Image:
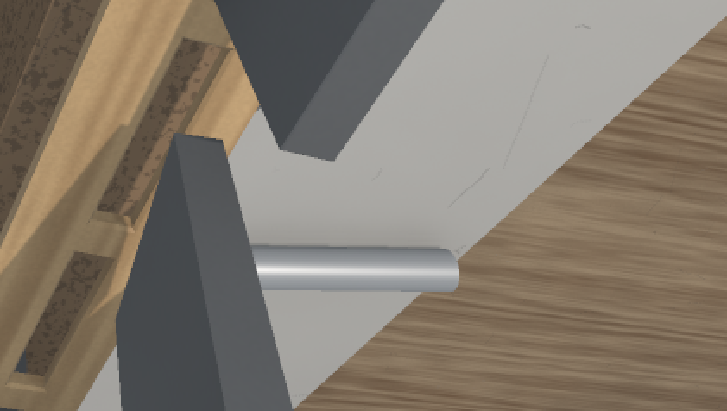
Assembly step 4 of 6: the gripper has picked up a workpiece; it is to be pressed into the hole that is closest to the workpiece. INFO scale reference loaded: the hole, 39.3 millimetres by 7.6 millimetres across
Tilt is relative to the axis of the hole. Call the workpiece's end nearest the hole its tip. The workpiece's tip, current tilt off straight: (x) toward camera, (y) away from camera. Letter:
y
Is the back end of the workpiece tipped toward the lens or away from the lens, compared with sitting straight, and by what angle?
Toward the lens, 3.5°
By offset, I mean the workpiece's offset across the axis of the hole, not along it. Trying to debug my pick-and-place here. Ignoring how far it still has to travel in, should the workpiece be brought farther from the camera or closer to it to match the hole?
Closer
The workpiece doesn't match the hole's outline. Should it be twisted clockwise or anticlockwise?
clockwise
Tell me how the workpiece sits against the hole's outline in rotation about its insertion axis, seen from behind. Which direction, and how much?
Counterclockwise, 9.1 degrees
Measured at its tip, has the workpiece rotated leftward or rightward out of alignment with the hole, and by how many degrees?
Rightward, 3.9°
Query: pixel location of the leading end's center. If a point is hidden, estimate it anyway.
[164, 235]
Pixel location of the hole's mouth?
[156, 142]
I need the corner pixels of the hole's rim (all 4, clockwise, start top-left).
[184, 40], [231, 52], [133, 230], [91, 222]
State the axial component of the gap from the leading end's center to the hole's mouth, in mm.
14.9
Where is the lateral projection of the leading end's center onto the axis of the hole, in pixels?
[175, 212]
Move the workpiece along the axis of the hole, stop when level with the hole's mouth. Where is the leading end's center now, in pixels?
[147, 164]
